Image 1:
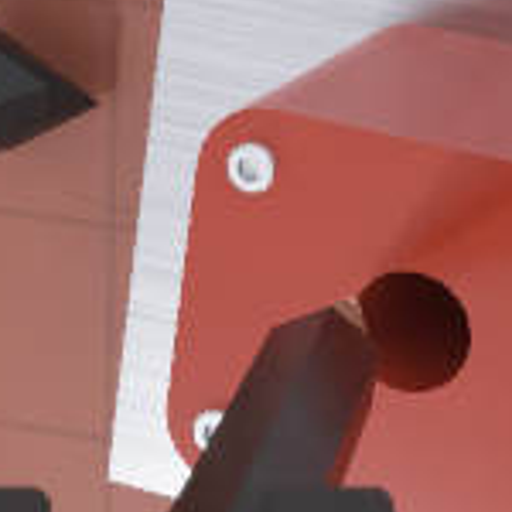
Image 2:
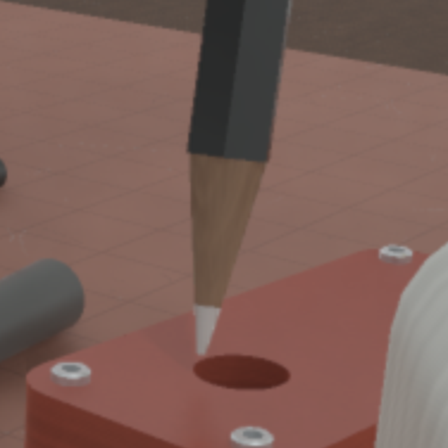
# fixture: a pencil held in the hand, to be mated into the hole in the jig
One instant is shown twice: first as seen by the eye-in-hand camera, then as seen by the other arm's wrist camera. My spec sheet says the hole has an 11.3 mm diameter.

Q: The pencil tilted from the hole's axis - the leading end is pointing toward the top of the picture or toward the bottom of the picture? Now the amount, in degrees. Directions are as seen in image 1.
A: Down, 3°
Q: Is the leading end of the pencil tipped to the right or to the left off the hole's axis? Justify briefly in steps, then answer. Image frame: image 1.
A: Leading end at [351, 303]
50 mm back along its center line: [277, 463]
If it were straight, that would be at [126, 484]
The difference has a component of 145.2 px to the right
At about 13.02 px/mm, that's 145.2 / 13.02 = 11.2 mm
Its rear end leans asin(11.2 / 50) = 13° that way, so its leading end points to the left
Answer: Left
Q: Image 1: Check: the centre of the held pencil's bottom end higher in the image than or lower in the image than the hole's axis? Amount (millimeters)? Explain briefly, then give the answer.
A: Leading end at [351, 303], hole at [409, 332]
Gap along the axis ≈ 2.8 mm
Pushed straight in, it lands at [362, 294]
Its miss has a component of 31.7 px toward the top of the picture
Scale that way ≈ 10.79 px/mm
Offset = 31.7 / 10.79 = 2.9 mm
Answer: Higher, 2.9 mm
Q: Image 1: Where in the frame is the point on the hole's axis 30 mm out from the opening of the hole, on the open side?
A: [292, 435]
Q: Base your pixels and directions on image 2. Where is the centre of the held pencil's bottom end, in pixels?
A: [201, 353]
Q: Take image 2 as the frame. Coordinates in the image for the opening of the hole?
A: [241, 372]
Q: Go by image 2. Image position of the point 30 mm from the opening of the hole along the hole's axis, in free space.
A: [262, 118]
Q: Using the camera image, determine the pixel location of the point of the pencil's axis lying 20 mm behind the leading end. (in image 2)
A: [225, 179]
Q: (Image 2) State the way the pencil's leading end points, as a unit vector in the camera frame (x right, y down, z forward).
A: [-0.12, 0.98, 0.18]
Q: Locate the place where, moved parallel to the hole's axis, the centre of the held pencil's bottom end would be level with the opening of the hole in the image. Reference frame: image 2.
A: [199, 376]
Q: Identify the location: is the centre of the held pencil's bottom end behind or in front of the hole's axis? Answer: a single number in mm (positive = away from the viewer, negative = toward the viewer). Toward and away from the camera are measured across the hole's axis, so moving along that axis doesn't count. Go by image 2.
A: -2.5
